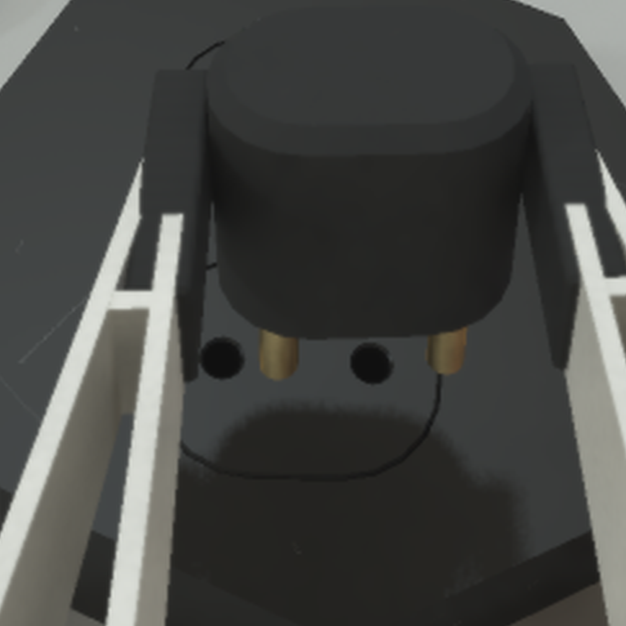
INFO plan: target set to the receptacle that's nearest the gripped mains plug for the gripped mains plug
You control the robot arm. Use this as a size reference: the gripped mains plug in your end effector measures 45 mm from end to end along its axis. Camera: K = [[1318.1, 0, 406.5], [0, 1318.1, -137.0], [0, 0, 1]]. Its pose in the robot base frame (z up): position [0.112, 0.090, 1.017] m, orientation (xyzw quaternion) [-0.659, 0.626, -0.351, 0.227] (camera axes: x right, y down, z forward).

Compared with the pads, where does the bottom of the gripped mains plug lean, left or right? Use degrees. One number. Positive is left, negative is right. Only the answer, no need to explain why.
0
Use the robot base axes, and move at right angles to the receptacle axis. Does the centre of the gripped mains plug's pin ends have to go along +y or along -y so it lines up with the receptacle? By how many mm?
+y, 5.7 mm
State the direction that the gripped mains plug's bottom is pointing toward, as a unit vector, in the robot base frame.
[-0.16, -0.14, -0.98]
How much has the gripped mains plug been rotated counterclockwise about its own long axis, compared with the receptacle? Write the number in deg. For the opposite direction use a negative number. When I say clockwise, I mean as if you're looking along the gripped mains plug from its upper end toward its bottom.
-1
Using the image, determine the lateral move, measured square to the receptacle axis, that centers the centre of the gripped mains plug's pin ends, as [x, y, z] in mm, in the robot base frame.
[8.5, 5.7, 0.0]
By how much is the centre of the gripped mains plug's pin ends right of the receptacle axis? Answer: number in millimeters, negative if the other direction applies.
7.6
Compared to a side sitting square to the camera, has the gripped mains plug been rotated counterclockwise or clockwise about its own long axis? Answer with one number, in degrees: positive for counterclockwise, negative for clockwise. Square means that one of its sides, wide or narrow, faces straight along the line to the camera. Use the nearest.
3
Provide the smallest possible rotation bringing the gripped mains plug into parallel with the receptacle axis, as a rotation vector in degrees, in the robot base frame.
[8, -9, 0]
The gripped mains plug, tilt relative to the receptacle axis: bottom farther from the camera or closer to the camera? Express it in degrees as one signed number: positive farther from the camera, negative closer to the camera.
-7
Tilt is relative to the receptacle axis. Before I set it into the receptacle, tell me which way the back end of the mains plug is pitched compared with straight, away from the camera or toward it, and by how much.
Away from the camera by 7°
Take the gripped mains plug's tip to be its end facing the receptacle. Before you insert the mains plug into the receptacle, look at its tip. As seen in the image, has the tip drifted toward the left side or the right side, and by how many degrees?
The right side, 10 degrees
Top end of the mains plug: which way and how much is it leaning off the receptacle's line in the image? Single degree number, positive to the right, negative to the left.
-10°
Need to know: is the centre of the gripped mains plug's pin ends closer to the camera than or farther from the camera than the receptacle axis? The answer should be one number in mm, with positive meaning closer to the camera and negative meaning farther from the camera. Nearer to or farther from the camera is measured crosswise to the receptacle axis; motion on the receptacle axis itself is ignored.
6.9
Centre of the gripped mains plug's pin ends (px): (362,363)
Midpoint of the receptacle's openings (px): (297,360)
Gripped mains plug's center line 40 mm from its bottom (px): (369,101)
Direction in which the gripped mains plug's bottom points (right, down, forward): [-0.04, 0.85, 0.53]
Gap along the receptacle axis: 16.3 mm
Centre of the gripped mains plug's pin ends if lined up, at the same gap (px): (315,292)
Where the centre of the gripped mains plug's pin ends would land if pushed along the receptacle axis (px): (341,429)
